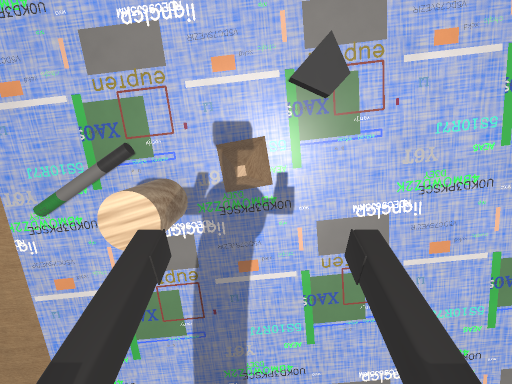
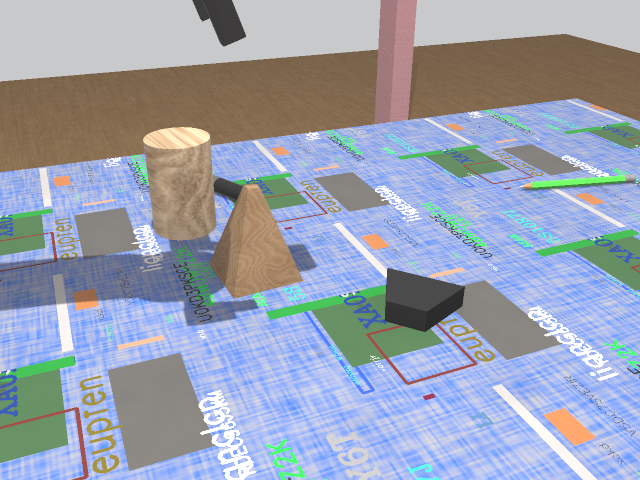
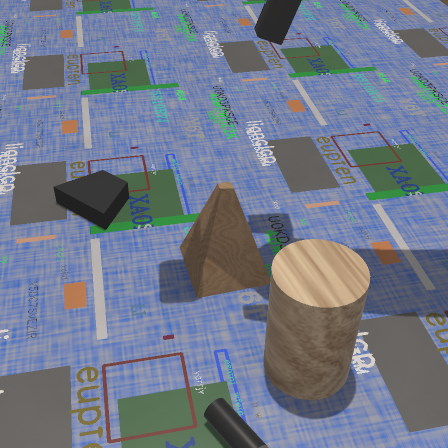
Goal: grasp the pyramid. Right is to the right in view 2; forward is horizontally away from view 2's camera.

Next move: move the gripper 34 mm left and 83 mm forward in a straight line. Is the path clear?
Yes.
